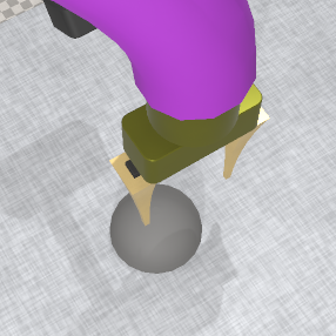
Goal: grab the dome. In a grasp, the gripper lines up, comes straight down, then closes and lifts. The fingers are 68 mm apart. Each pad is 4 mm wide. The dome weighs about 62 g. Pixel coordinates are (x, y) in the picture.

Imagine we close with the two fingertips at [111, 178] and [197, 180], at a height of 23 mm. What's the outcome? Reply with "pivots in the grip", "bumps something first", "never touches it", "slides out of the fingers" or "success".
never touches it
